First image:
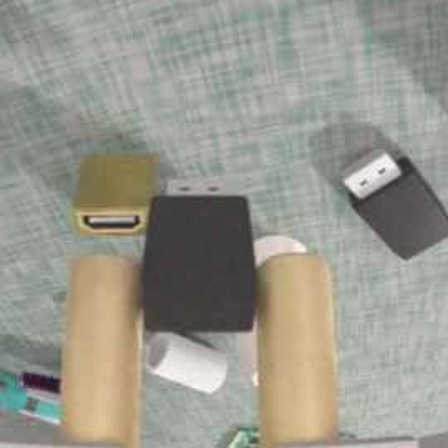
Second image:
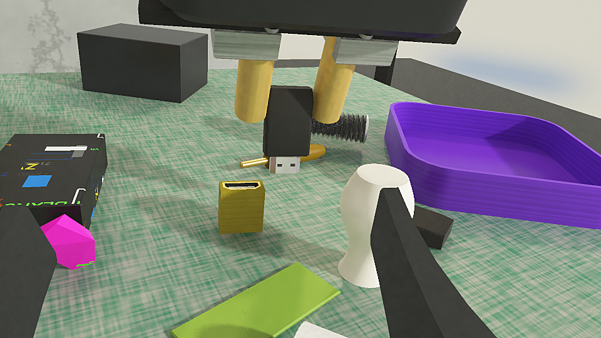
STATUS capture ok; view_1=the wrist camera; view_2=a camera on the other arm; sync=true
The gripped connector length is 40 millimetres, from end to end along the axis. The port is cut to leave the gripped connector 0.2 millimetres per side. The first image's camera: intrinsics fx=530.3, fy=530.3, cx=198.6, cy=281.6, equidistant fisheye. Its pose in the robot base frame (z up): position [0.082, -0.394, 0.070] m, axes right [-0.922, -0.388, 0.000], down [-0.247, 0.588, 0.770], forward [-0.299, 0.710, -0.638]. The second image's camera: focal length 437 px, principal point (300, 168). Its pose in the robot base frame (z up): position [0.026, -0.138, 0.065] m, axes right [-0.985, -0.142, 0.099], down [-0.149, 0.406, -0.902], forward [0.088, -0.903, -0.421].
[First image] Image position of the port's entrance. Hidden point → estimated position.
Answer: (111, 221)

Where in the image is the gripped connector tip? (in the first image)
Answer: (199, 186)

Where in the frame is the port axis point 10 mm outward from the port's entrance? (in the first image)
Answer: (106, 251)

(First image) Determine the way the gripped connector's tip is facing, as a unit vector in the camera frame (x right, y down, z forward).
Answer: [0.00, -0.70, 0.71]

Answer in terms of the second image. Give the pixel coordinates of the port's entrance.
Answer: (242, 185)

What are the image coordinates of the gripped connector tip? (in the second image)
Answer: (284, 172)

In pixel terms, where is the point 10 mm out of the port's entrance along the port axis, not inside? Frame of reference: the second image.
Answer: (243, 164)

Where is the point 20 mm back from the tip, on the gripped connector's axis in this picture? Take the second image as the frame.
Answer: (287, 130)

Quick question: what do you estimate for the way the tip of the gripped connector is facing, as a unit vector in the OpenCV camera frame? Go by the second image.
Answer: [-0.07, 0.94, 0.33]

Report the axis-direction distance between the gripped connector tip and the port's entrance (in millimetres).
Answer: 0.4

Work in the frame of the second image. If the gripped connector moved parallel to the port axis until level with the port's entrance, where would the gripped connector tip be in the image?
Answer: (284, 173)

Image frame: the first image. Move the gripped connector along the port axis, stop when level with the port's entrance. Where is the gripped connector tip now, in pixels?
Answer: (199, 185)

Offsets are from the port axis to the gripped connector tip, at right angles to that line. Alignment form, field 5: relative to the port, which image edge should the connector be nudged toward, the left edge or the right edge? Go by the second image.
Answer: Left edge

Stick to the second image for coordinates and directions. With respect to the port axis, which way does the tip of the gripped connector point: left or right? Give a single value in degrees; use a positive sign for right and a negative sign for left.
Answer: 1

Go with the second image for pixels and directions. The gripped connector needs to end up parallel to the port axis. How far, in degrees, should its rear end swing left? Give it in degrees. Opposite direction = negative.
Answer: -1

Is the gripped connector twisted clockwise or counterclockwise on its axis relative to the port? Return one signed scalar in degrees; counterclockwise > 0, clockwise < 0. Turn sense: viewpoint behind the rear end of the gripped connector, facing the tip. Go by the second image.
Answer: 0

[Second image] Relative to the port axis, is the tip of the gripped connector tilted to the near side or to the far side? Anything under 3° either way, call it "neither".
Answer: near side

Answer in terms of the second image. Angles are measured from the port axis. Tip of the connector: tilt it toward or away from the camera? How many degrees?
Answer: Away, 6°

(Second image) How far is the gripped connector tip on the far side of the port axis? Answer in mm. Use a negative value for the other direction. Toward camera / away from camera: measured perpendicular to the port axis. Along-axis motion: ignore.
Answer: 15.6

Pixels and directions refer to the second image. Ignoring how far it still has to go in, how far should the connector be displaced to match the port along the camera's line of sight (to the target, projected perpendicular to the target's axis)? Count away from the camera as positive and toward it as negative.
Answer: -15.6 mm

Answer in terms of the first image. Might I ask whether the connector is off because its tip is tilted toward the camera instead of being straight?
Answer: No
